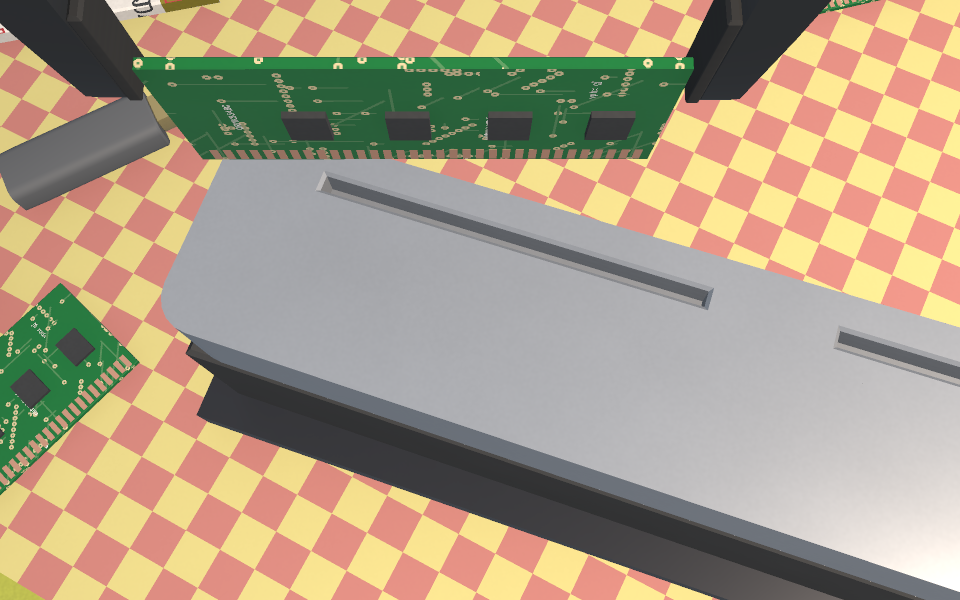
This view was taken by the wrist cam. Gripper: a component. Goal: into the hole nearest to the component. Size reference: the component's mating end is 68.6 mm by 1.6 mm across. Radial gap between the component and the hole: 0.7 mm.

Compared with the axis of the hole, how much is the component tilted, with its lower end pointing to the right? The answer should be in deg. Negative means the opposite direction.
-2

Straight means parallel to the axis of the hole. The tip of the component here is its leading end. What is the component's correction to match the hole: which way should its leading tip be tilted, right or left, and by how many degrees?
Right, 2 degrees

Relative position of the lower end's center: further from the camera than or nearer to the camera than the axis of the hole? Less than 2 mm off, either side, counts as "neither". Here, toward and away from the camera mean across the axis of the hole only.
Further

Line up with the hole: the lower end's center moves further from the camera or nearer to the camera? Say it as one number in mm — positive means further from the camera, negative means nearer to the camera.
-7.3

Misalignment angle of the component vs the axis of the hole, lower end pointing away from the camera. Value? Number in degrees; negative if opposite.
6

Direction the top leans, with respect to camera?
Toward the camera.

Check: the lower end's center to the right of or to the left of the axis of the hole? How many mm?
12.1 mm left

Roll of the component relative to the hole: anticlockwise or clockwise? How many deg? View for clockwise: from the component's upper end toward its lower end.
19° anticlockwise

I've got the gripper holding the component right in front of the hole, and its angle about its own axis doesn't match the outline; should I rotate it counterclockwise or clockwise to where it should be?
Rotate it 19° clockwise.
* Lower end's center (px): (425, 154)
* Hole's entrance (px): (509, 238)
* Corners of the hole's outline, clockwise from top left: (326, 174), (708, 289), (704, 305), (320, 188)
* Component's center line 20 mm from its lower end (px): (418, 98)
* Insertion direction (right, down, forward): [0.03, 0.31, 0.95]
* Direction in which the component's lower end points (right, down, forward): [-0.01, 0.21, 0.98]
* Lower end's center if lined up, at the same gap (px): (508, 188)
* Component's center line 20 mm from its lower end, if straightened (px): (411, 84)
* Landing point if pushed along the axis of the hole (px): (436, 207)
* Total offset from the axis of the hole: 14.1 mm
